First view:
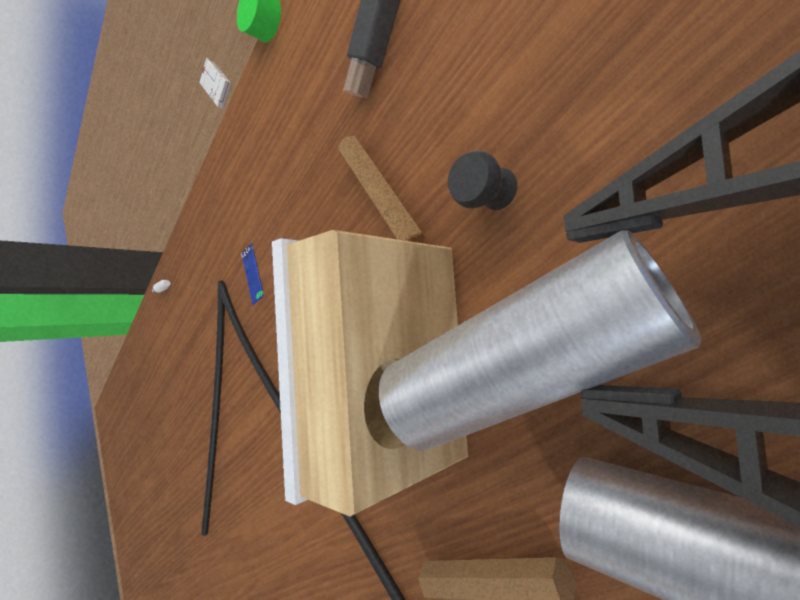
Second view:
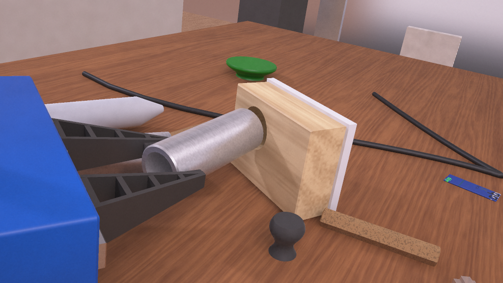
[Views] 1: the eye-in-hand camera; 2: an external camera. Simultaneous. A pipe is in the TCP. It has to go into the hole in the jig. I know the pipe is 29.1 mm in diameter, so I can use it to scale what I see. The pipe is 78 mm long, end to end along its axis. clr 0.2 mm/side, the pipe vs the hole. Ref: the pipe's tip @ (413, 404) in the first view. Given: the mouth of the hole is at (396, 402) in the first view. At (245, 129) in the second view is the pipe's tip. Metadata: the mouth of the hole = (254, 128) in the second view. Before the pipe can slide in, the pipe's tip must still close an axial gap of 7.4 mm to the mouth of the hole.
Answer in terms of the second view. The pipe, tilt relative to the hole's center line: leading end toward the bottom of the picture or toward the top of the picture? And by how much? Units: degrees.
Up, 12 degrees

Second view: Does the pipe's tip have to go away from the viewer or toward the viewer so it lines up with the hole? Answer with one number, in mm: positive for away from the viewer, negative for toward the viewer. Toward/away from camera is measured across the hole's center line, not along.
0

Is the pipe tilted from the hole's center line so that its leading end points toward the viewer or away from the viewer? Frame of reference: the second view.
Away
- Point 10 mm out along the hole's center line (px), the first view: (419, 405)
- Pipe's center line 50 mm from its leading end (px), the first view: (549, 339)
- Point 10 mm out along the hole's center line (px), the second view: (241, 129)
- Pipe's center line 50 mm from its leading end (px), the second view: (194, 153)
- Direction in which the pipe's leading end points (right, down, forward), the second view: [0.58, -0.30, 0.76]
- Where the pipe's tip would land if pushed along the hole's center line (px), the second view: (254, 128)
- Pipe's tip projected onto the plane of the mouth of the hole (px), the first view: (396, 402)
